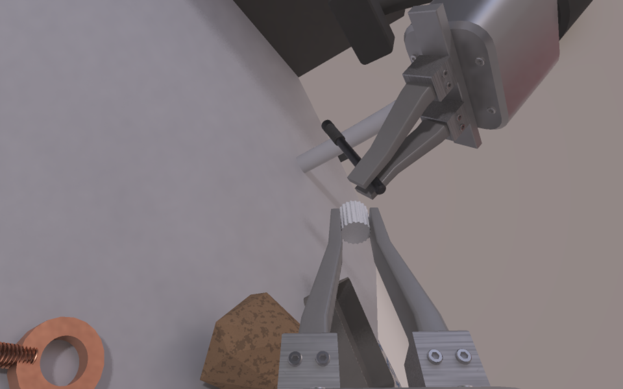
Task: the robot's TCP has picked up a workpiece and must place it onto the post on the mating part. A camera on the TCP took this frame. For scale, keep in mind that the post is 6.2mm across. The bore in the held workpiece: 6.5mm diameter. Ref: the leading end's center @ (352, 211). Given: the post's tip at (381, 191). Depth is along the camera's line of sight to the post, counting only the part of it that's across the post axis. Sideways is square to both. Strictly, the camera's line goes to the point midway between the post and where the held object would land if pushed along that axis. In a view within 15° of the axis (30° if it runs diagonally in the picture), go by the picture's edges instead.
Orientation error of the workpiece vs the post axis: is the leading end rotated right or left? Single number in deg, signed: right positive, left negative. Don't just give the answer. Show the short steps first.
Leading end at (352, 211)
10 mm back along its center line: (354, 225)
If it were straight, that would be at (361, 224)
The difference has a component of 5.7 px left
At about 2.11 px/mm, that's 5.7 / 2.11 = 2.7 mm
Its tail end leans asin(2.7 / 10) = 16° that way, so its leading end points right
Final answer: 16

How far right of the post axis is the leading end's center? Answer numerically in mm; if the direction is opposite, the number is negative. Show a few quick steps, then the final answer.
Leading end at (352, 211), post at (381, 191)
Gap along the axis ≈ 10.0 mm
Pushed straight on, it lands at (345, 200)
Its miss has a component of 34.9 px left
Scale that way ≈ 1.92 px/mm
Offset = 34.9 / 1.92 = 18.2 mm
Final answer: -18.2
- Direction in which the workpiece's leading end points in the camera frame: [0.01, -0.61, 0.80]
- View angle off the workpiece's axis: 41 degrees
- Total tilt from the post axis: 18 degrees
